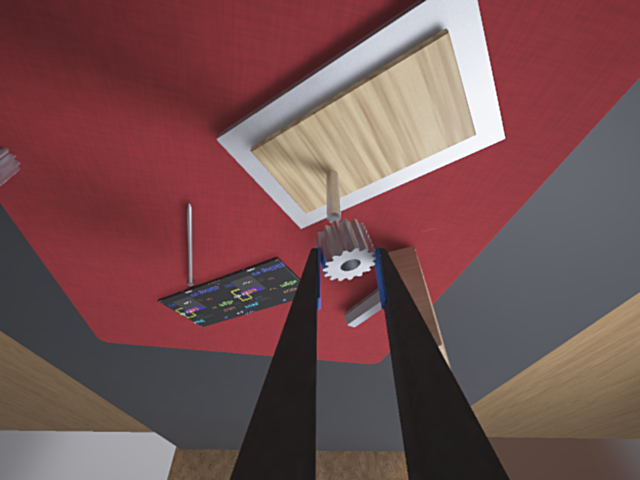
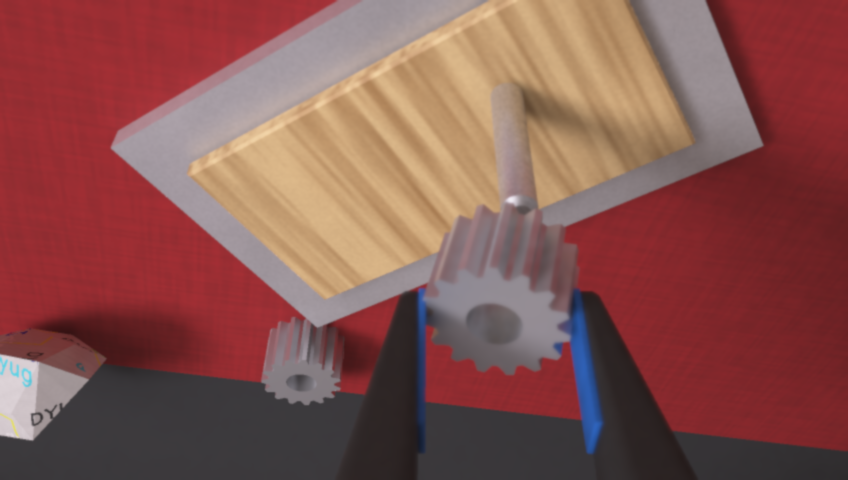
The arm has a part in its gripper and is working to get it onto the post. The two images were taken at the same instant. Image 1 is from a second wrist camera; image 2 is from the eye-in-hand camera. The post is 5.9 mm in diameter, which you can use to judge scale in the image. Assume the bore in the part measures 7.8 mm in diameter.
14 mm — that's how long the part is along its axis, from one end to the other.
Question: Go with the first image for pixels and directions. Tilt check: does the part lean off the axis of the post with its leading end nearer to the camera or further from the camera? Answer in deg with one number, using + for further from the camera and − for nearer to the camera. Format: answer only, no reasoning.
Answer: -6

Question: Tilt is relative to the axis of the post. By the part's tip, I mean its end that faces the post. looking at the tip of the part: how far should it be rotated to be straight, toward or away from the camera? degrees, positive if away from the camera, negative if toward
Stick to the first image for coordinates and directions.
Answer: +6°

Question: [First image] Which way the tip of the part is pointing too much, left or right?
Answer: It points too much to the left.

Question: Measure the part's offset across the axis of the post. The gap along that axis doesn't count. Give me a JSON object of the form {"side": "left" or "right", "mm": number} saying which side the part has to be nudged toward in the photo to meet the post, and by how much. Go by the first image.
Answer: {"side": "left", "mm": 2}
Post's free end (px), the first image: (334, 219)
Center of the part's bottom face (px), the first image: (340, 236)
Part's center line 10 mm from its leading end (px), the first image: (347, 256)
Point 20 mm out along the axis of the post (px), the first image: (335, 257)
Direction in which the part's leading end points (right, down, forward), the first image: [-0.22, -0.76, 0.62]
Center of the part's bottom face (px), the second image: (509, 257)
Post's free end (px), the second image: (520, 214)
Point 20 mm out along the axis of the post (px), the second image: (531, 313)
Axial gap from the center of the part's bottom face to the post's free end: 9 mm
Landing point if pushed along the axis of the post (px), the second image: (505, 214)
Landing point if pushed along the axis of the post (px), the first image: (339, 219)

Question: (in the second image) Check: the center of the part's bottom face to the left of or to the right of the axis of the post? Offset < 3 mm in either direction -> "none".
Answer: none

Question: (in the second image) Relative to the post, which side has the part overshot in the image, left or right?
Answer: Left
